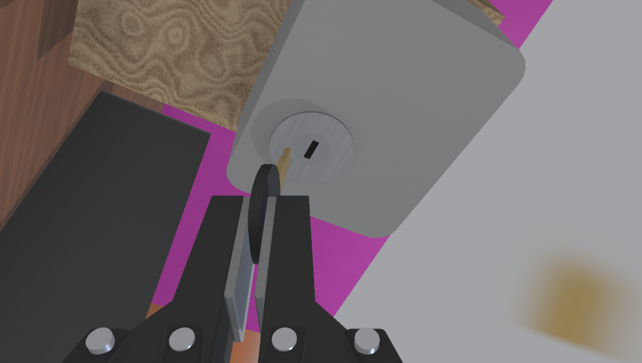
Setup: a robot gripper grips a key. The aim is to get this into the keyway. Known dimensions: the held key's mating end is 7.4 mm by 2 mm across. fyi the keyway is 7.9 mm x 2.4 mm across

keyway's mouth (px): (311, 149)
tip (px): (288, 150)
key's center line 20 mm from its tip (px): (276, 183)
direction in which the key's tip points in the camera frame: [0.12, -0.56, 0.82]
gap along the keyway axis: 4.6 mm
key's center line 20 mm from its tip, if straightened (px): (285, 187)
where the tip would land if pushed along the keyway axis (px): (288, 143)

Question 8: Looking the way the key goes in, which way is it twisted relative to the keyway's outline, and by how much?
Counterclockwise, 27°

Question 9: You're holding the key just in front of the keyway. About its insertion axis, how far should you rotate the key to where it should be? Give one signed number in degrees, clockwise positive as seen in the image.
+27°

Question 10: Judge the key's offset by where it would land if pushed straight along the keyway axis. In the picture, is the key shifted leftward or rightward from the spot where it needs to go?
It's shifted leftward.

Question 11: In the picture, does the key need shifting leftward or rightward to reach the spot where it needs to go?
It needs shifting rightward.

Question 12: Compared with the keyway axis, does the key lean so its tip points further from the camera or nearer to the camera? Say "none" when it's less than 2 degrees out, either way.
further

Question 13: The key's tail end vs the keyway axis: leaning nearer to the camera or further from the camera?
nearer

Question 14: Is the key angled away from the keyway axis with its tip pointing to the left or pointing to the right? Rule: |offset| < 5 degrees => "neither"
right

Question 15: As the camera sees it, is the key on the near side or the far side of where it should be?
the near side

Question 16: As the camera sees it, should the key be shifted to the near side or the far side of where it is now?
the far side

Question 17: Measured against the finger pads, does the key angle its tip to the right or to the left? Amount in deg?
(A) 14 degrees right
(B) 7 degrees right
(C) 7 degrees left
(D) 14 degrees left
B
